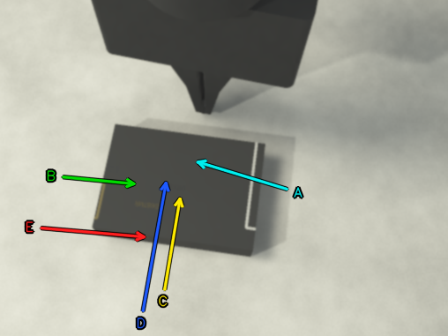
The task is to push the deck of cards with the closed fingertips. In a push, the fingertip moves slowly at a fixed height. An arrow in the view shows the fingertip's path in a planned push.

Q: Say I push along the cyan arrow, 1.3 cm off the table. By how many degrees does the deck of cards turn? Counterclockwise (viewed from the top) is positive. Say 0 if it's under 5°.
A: 17

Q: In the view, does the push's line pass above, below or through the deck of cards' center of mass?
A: Above it

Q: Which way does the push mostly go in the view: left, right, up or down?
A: left

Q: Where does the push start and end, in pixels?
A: From (286, 189) to (198, 162)
